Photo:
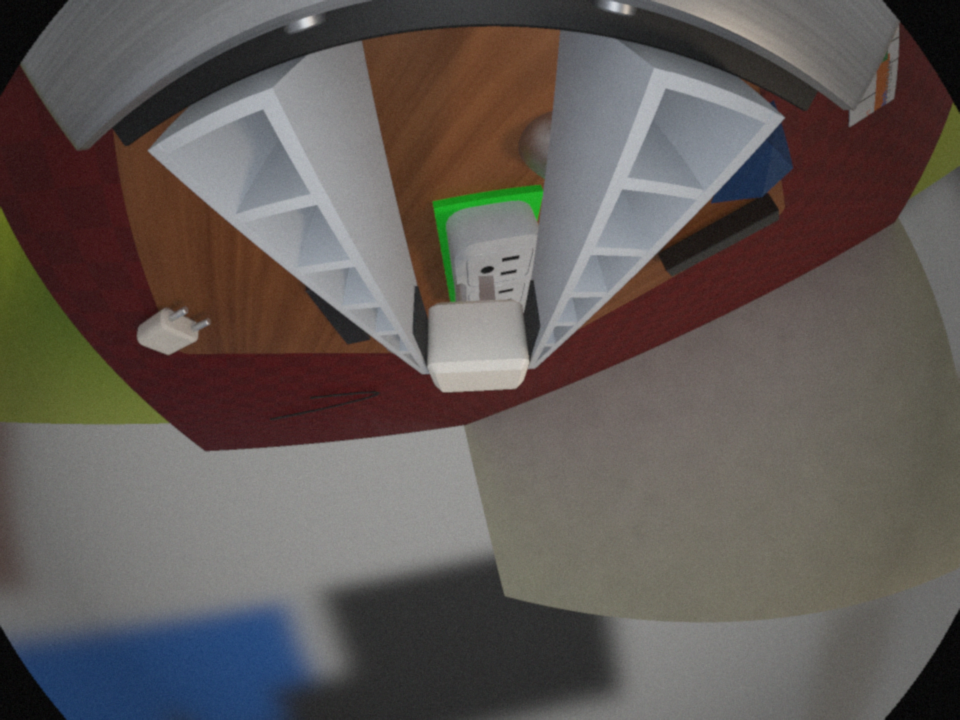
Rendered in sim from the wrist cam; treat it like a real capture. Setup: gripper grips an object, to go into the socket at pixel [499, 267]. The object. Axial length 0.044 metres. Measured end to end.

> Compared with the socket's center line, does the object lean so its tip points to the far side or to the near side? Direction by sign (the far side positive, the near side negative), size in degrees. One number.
+7.6
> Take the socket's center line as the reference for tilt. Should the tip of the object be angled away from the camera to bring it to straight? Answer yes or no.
no
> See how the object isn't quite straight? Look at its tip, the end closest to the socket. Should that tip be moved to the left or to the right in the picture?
Left
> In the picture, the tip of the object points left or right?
right
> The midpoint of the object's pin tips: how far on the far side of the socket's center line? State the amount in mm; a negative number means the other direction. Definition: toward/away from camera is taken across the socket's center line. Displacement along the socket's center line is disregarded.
-9.6
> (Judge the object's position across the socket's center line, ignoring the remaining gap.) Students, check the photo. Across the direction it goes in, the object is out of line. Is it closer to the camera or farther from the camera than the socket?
Closer
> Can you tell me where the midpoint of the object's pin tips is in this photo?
[474, 285]
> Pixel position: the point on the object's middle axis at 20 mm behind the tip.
[476, 325]
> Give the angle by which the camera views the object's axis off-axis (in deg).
55.1
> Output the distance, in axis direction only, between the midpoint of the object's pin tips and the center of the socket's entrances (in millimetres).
10.7
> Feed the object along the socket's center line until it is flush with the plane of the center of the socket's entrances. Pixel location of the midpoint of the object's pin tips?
[468, 265]
